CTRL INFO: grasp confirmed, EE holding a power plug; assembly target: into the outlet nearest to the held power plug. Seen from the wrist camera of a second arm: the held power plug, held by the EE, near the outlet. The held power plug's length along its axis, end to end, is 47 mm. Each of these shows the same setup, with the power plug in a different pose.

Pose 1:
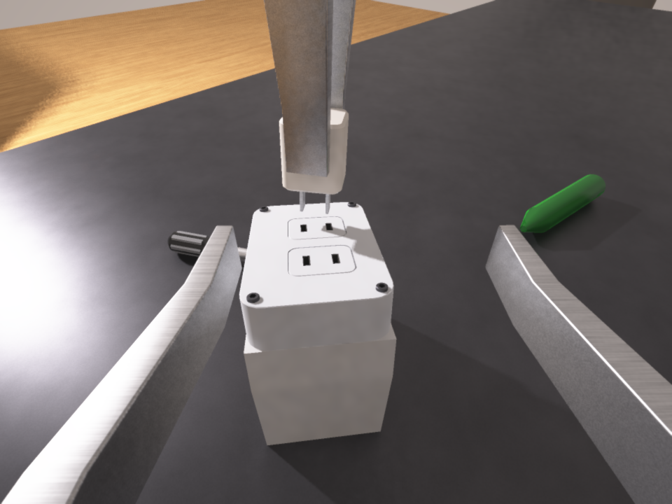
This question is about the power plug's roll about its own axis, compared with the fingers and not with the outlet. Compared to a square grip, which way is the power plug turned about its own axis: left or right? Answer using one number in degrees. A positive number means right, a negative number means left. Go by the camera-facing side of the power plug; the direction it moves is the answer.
4
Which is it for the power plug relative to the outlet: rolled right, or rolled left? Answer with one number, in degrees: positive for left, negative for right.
13
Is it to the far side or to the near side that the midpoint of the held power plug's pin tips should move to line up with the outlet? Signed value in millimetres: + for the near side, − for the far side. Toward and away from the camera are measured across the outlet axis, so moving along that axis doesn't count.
4.4
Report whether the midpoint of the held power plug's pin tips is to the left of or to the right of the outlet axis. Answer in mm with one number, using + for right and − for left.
-0.3
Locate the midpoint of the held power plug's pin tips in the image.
(315, 210)
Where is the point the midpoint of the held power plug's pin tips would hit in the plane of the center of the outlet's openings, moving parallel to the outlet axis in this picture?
(315, 223)

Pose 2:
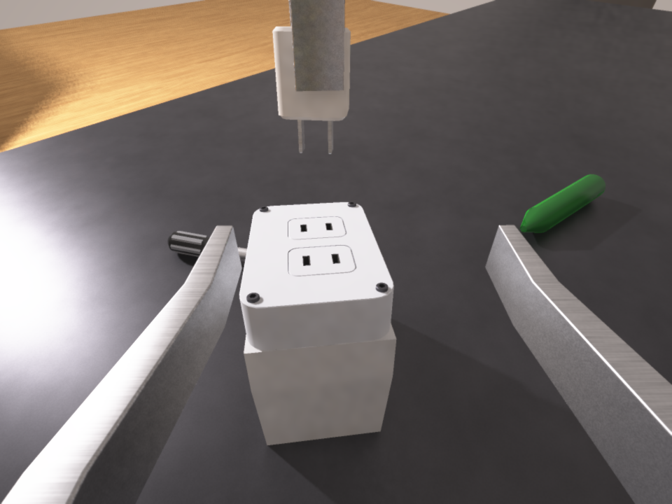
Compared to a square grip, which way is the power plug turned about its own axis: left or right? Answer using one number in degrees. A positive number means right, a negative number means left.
-12
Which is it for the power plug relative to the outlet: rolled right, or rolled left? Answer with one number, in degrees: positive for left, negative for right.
12
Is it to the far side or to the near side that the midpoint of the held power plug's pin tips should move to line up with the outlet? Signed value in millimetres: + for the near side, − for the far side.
-2.9
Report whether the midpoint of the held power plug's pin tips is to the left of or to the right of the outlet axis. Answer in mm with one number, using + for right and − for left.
1.4
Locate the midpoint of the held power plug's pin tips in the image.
(316, 151)
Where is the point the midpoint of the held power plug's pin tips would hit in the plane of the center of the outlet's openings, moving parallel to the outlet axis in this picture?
(319, 229)

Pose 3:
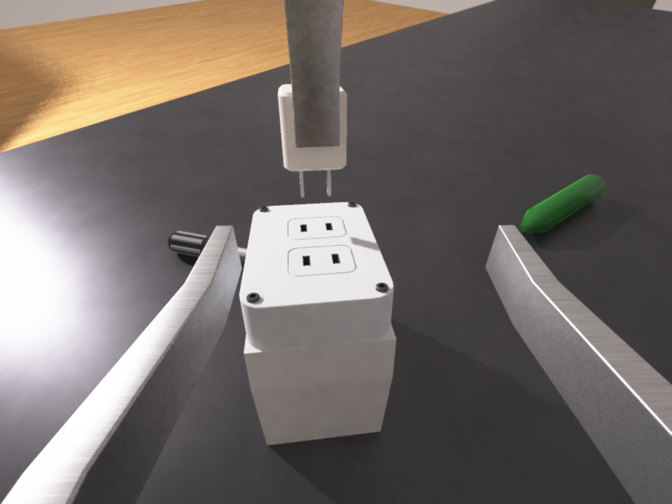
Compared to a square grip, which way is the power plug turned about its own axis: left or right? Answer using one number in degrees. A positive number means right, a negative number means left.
0
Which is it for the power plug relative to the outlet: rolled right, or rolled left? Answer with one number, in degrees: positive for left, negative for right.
0
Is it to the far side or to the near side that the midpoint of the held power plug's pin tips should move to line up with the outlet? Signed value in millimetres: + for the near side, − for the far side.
0.0
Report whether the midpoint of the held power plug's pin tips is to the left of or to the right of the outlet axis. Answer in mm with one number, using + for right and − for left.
0.4
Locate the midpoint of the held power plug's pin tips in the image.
(315, 194)
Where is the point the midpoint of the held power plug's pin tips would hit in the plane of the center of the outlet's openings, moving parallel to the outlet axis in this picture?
(317, 227)

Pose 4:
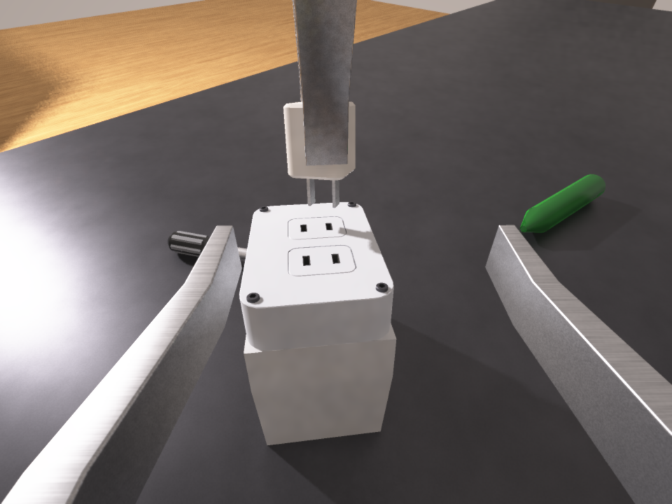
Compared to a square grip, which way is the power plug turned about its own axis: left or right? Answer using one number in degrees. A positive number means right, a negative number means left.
-23
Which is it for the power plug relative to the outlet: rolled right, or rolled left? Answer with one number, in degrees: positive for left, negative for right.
24
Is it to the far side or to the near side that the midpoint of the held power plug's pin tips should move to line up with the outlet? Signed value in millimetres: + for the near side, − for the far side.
2.1
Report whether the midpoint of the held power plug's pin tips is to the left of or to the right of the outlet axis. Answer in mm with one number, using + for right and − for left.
4.0
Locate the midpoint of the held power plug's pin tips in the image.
(323, 205)
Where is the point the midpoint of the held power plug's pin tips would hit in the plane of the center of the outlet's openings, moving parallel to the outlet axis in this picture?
(324, 225)

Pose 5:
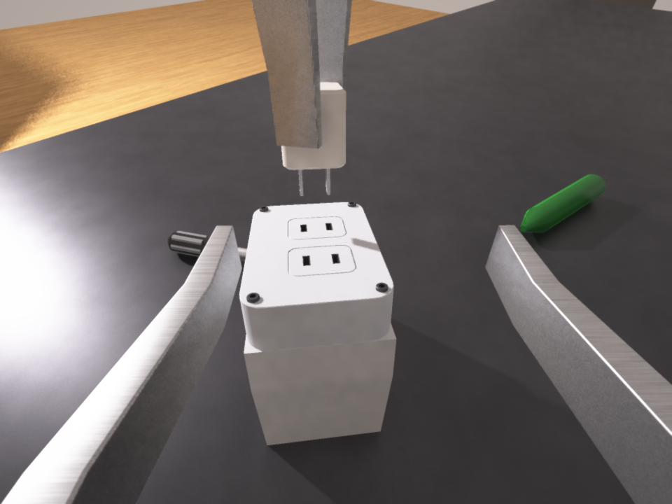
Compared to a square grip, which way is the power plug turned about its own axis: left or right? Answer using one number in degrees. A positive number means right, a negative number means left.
22
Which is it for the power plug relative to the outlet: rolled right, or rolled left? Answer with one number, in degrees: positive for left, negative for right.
0
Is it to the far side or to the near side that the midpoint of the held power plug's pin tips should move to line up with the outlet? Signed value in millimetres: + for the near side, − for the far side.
-0.2
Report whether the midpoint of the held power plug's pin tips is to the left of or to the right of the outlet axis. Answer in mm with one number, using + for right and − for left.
0.0
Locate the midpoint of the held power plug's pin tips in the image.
(314, 193)
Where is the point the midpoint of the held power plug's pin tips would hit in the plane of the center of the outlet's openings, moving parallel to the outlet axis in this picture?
(316, 227)

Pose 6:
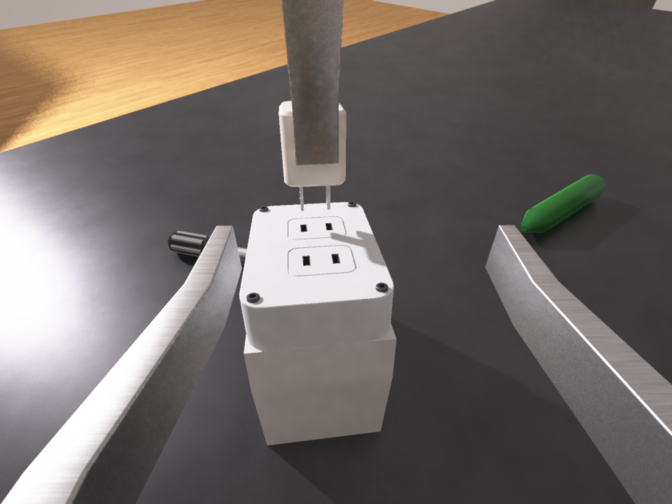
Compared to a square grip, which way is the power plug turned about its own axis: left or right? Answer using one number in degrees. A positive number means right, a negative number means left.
0
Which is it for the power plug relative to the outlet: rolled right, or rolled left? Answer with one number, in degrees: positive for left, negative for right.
0
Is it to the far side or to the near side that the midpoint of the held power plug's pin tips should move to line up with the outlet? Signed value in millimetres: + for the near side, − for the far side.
-0.1
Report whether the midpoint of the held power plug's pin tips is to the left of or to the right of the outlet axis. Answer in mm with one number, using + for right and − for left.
-0.1
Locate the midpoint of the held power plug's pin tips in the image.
(315, 207)
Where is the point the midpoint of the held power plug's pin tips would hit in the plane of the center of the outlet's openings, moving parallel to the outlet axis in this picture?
(316, 227)

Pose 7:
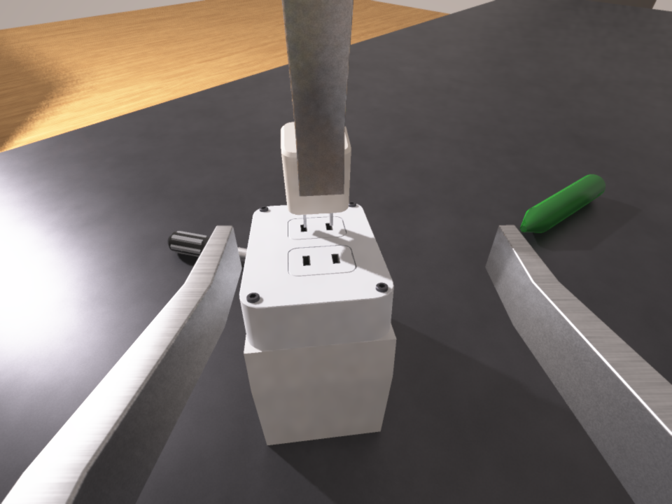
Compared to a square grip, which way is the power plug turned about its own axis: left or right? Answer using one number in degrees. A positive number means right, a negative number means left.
-1
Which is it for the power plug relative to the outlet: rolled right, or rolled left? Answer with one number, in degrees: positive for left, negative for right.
0
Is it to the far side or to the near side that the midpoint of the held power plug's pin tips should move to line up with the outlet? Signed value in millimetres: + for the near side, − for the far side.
-2.1
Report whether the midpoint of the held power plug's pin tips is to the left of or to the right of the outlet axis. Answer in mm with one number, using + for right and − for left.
0.9
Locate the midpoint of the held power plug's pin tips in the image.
(318, 222)
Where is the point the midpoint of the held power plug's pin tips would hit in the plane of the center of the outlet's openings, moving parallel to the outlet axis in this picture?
(318, 229)

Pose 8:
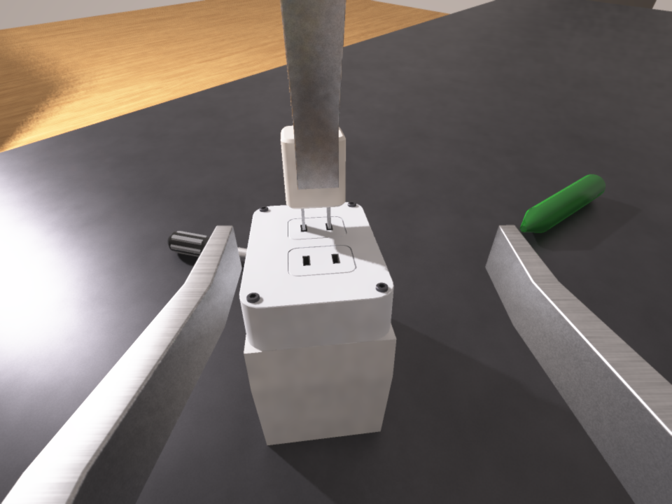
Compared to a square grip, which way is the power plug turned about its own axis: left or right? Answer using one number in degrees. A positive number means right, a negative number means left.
0
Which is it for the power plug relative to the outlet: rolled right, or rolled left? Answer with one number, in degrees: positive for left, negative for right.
0
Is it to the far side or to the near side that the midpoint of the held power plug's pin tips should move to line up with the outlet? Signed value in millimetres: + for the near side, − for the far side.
0.0
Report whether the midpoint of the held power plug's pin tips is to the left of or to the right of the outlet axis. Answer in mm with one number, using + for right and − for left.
0.0
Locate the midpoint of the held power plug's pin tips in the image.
(316, 227)
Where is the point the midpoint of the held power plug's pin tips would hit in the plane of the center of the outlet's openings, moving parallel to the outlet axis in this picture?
(316, 227)
